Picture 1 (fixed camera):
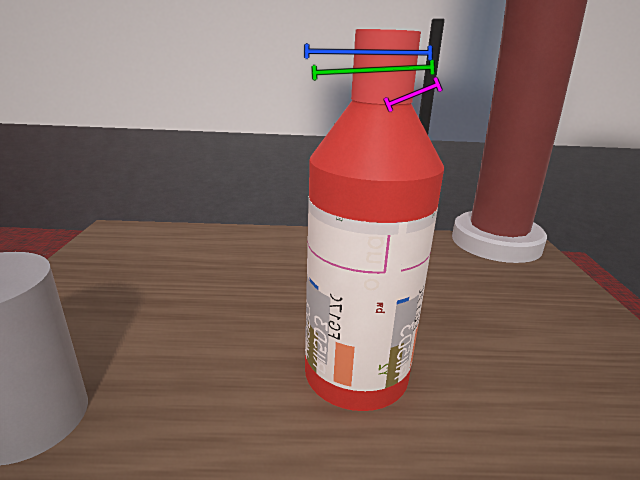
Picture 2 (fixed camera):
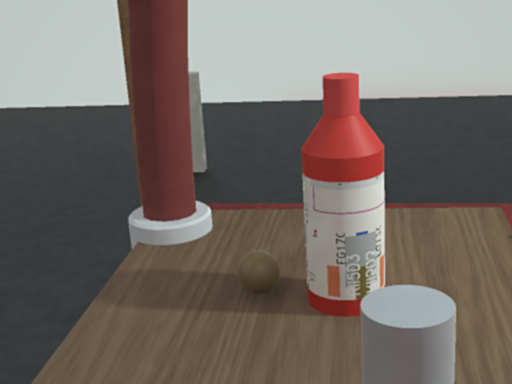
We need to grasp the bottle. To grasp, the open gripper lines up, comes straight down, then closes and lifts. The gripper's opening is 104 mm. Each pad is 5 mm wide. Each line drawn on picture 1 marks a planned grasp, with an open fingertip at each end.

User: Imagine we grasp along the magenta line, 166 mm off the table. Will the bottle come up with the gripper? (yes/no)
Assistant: no
